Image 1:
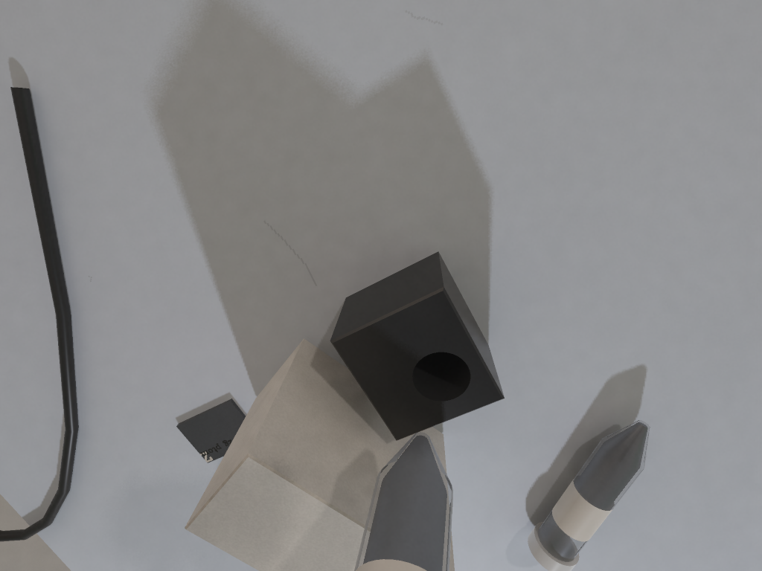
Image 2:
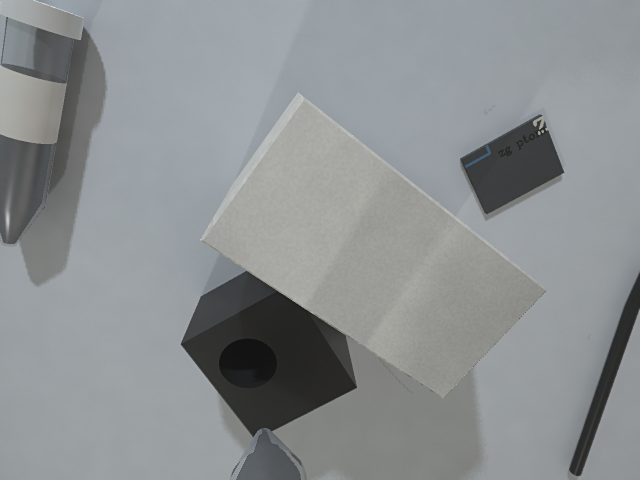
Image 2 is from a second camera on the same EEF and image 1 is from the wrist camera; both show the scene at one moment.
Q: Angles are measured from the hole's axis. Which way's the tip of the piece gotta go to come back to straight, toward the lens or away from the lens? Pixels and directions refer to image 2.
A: Toward
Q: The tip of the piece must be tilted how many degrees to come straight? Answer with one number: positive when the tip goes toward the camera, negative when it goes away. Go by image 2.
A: +4°
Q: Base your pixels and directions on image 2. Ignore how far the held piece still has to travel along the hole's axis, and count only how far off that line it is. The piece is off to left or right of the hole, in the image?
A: Right
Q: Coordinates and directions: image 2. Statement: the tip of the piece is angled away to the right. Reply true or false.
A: false
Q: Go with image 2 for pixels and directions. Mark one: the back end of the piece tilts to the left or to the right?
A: right
